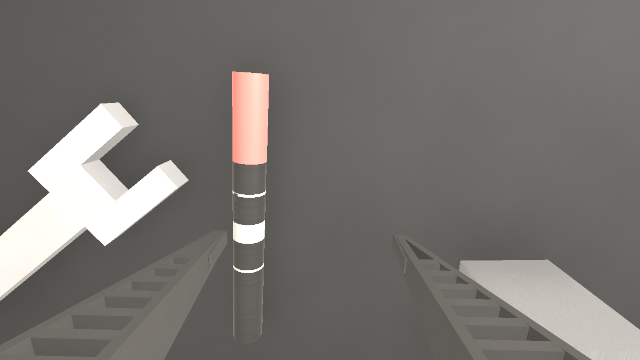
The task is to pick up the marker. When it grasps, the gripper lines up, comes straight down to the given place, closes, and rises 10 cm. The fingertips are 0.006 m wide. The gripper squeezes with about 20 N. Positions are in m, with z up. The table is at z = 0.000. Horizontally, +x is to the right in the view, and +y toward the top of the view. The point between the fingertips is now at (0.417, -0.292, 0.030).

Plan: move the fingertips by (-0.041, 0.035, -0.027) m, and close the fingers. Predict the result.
It's held firmly, and lifts cleanly.
